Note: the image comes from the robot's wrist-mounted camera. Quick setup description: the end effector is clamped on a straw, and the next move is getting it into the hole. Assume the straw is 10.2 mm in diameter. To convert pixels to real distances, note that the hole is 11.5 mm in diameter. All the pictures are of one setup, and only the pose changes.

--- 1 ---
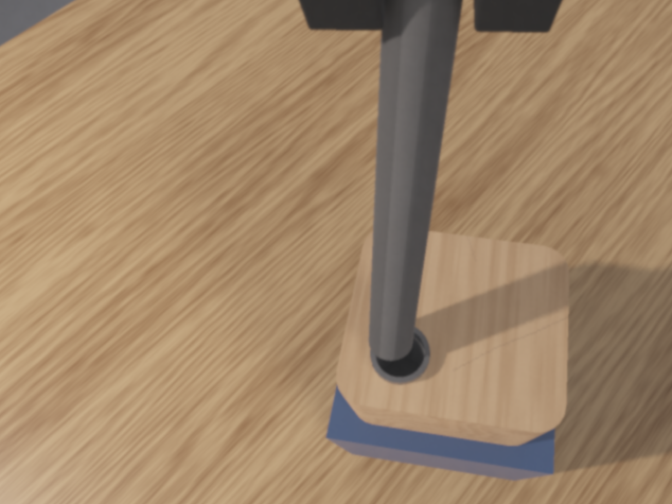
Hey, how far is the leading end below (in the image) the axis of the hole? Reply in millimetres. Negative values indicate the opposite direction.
-2.1
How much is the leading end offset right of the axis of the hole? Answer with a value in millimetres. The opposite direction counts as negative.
-2.1
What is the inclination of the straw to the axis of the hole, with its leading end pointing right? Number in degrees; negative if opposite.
-5
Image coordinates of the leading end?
(390, 341)
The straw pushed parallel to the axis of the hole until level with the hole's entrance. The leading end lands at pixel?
(390, 343)

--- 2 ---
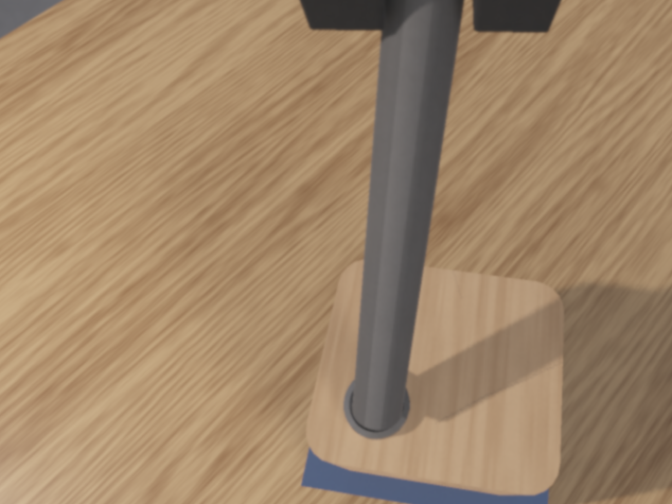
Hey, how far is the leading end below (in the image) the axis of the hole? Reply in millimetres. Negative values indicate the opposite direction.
+1.6
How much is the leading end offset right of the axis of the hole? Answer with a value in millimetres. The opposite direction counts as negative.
+0.4
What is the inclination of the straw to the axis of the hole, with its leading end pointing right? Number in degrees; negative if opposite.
-7
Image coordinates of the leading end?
(377, 409)
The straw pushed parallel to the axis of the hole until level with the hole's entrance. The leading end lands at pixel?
(378, 411)

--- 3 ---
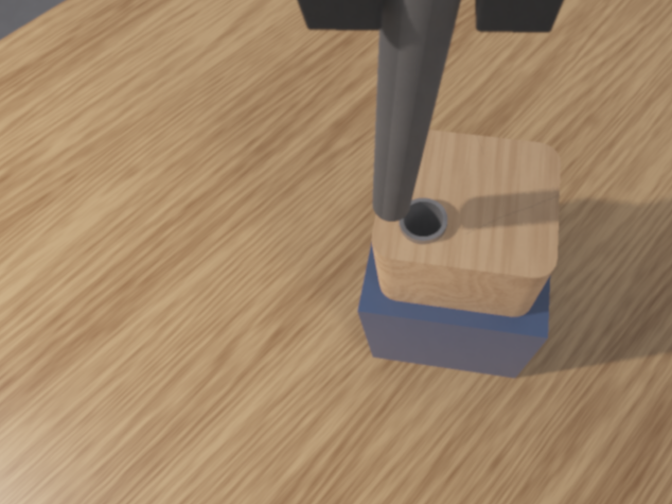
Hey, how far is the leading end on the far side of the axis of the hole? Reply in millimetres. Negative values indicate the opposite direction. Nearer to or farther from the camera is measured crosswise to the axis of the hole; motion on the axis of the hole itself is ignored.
-1.2
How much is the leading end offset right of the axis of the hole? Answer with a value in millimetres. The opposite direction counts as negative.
-8.6
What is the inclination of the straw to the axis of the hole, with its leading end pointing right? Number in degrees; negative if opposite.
-5
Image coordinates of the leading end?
(391, 203)
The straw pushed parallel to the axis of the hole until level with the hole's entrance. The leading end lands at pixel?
(393, 223)

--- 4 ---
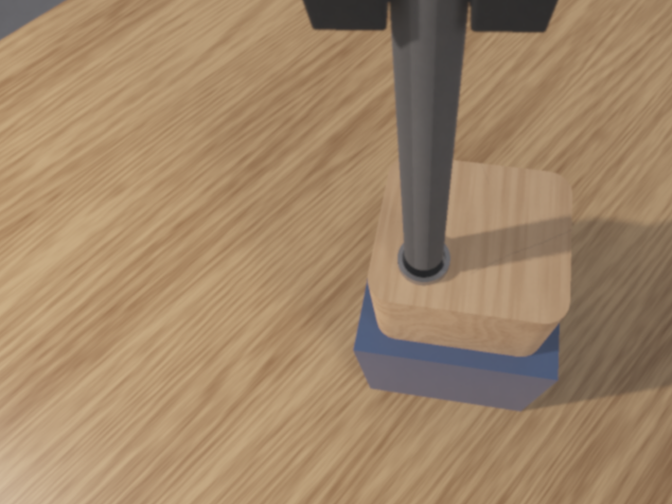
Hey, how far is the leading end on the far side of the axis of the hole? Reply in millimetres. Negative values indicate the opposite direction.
0.0
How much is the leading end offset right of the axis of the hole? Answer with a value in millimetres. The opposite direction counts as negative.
0.0
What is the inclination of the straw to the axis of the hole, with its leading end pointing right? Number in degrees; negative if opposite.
0
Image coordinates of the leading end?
(423, 252)
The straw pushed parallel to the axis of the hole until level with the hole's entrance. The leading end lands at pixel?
(423, 257)
